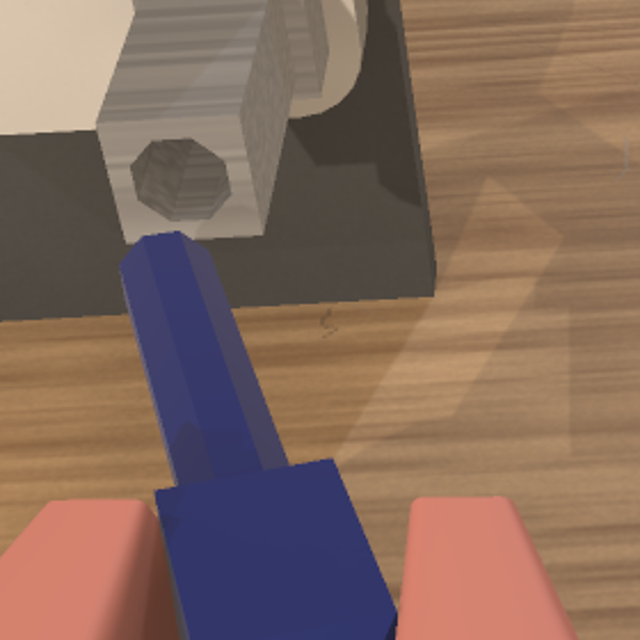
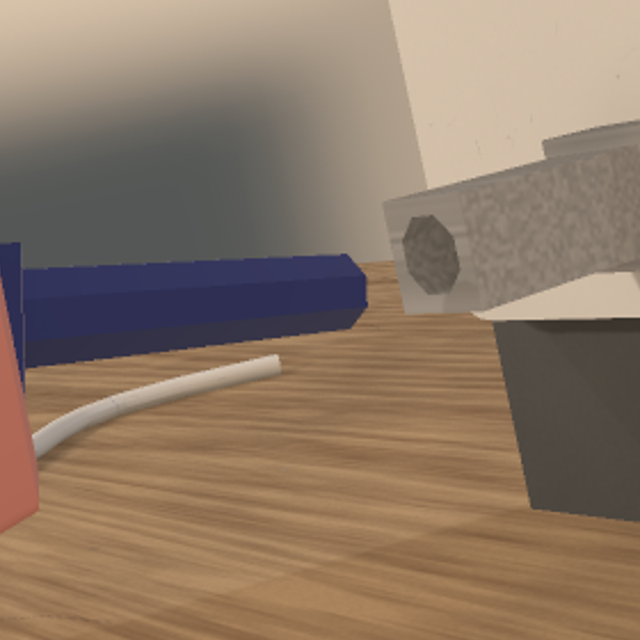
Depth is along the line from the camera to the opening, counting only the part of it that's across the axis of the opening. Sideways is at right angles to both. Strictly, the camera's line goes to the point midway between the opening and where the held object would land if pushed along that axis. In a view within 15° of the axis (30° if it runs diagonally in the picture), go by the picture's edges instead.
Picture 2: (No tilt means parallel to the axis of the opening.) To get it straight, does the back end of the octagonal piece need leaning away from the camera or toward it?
Away from the camera
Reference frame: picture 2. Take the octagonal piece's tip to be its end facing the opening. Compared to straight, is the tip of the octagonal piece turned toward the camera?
No
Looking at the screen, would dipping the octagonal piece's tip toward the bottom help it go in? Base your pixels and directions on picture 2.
No
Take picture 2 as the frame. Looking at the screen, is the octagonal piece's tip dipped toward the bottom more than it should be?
Yes
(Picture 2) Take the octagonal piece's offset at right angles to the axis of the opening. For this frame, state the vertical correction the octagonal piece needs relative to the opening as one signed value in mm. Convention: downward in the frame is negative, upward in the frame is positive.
+1 mm
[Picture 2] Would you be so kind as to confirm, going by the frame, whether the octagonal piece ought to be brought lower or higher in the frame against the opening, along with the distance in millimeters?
Higher, 1 mm
